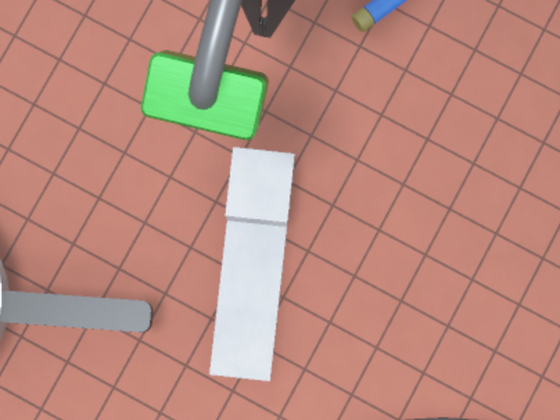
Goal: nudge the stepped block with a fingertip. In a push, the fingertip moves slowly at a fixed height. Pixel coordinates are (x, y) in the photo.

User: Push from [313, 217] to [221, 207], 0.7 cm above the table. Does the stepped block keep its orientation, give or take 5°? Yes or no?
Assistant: No
